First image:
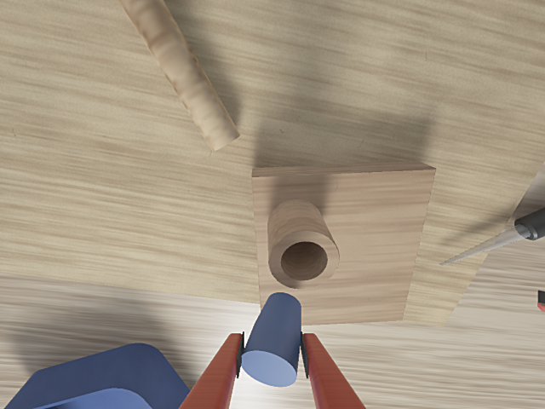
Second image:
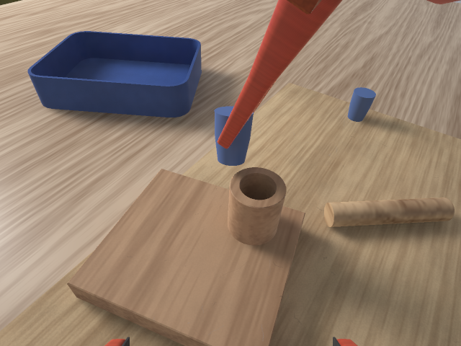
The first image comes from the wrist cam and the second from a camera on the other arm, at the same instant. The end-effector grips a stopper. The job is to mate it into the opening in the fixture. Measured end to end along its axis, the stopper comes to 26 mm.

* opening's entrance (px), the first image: (304, 261)
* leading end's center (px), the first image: (284, 304)
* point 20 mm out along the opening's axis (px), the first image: (313, 298)
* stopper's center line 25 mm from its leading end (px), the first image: (268, 367)
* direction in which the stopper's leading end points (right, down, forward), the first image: [0.25, -0.47, 0.85]
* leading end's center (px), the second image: (231, 160)
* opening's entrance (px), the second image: (258, 185)
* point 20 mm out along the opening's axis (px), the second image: (262, 155)
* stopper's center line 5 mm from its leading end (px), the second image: (231, 151)
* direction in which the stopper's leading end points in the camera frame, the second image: [-0.05, 0.88, 0.47]
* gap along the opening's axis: 4.0 mm
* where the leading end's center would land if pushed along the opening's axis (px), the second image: (230, 165)
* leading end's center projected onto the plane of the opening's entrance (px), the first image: (283, 297)
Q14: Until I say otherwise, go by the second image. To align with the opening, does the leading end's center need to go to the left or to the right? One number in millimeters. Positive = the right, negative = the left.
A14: 14.9
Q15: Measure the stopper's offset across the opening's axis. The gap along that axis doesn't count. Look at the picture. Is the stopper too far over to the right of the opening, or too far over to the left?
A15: left
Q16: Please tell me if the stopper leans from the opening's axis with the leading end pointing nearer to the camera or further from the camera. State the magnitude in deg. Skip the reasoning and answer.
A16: nearer, 17°
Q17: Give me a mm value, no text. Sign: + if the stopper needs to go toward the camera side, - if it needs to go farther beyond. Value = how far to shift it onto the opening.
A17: 12.9
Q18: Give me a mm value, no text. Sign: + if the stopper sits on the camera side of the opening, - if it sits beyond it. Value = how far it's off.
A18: -12.9
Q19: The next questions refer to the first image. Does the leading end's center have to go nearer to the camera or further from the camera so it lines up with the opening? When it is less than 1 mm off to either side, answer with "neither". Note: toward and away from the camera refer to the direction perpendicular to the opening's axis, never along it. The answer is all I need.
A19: nearer
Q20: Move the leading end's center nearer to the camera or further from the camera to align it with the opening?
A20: nearer
